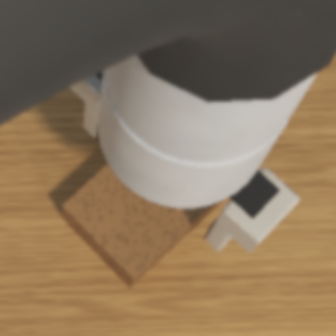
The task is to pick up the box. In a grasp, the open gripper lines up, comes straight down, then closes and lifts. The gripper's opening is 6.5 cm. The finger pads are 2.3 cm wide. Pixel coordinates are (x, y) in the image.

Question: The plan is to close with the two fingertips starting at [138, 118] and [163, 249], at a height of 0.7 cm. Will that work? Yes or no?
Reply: No
